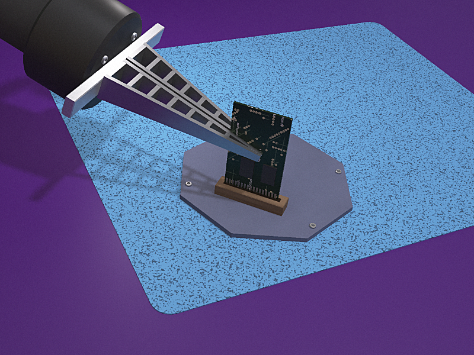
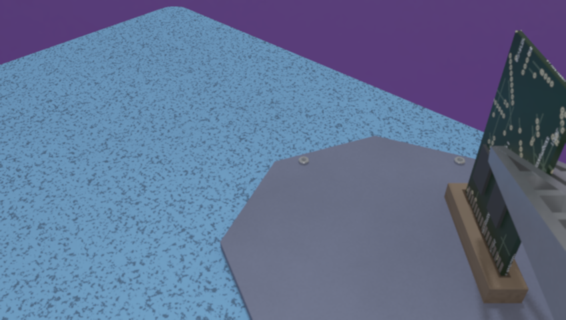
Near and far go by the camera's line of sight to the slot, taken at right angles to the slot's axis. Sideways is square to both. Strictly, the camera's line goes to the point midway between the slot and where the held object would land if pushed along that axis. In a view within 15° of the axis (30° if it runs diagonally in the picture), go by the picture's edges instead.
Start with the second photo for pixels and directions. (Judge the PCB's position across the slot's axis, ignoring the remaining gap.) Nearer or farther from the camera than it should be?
nearer
